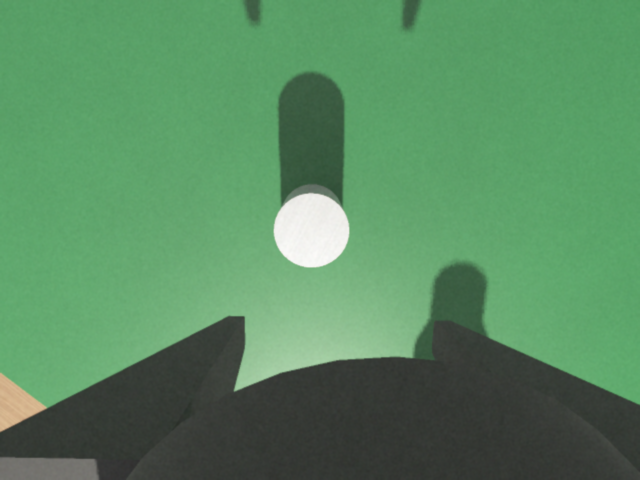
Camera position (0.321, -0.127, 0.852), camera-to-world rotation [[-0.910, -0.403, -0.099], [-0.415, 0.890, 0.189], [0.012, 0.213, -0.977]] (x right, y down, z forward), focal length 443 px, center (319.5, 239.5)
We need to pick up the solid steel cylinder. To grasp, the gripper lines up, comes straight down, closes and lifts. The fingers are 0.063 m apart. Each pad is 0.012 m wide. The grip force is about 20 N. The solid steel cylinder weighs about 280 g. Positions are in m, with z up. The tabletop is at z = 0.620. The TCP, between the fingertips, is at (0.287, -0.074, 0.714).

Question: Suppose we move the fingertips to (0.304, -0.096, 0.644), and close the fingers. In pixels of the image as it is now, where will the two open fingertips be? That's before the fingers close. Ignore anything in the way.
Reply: (252, 215) and (384, 219)

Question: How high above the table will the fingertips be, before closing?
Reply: 0.024 m

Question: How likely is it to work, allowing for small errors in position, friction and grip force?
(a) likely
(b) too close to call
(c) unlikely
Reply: a
